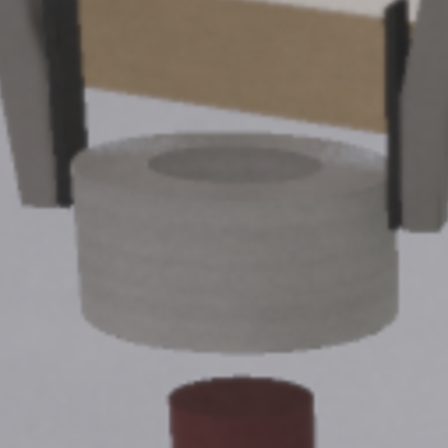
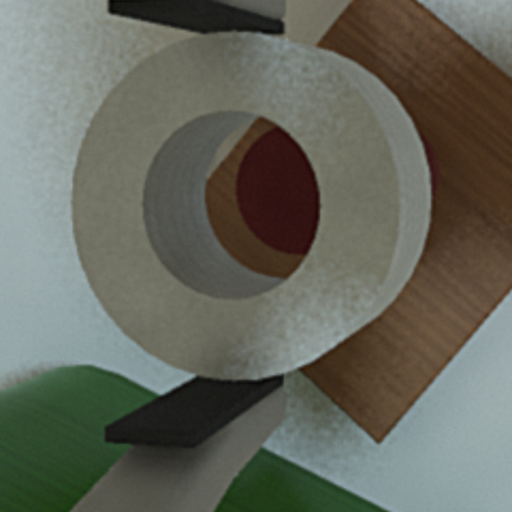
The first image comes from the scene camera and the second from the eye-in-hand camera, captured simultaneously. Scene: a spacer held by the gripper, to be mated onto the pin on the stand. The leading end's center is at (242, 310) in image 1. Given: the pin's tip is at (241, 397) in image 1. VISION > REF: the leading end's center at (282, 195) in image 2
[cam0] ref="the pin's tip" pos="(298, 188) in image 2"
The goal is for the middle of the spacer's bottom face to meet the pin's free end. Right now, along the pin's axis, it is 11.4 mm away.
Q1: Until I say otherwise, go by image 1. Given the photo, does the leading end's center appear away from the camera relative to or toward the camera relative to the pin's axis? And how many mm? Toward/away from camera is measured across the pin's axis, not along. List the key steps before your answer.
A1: Image 1: leading end at (242, 310), pin at (241, 397)
Image 2: leading end at (282, 195), pin at (298, 188)
Let g be the gap along the axis, d the offset away from image 1's camera, and s the offset to the right in image 1
s ≈ 0.6 mm
In image 1 it looks 11.2 mm out along the axis: 0.95 g + 0.3 d = 11.2
In image 2 it looks 2.2 mm out along the axis: 0.3 g - 0.95 d - 0.07 s = 2.2
Solving: g = 11.4 mm, d = 1.2 mm
=> 1.2 mm away
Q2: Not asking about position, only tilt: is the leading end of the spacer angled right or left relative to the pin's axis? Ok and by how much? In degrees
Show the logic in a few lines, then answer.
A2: Leading end at (242, 310)
10 mm back along its center line: (239, 235)
If it were straight, that would be at (239, 235)
The difference has a component of 0.0 px left
At about 7.97 px/mm, that's 0.0 / 7.97 = 0.0 mm
Its rear end leans asin(0.0 / 10) = 0° that way
=> 0°
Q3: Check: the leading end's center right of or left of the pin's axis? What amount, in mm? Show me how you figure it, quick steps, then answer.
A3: Leading end at (242, 310), pin at (241, 397)
Gap along the axis ≈ 11.4 mm
Pushed straight on, it lands at (246, 394)
Its miss has a component of 4.6 px right
Scale that way ≈ 7.77 px/mm
Offset = 4.6 / 7.77 = 0.6 mm
=> 0.6 mm right
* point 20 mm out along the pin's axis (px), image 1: (234, 248)
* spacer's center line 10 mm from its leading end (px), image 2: (256, 199)
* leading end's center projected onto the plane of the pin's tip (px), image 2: (307, 190)
